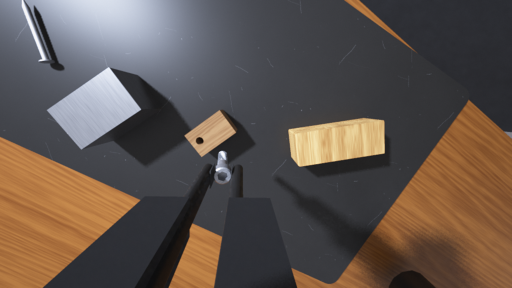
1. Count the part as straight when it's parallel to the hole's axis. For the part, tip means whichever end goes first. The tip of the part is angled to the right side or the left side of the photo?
It is angled to the left side.

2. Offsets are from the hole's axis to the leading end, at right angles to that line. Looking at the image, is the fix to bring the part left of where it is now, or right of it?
The fix is to bring it left.

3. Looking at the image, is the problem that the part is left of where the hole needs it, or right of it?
It's right of it.

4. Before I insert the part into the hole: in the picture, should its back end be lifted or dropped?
Lifted

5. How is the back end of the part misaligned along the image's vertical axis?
Tilted down

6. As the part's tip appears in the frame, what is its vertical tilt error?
Tip tilted up

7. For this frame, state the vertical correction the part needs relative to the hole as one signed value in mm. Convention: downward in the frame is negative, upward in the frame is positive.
+5.5 mm

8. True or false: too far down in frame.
True

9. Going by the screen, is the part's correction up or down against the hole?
The correction is up on the screen.
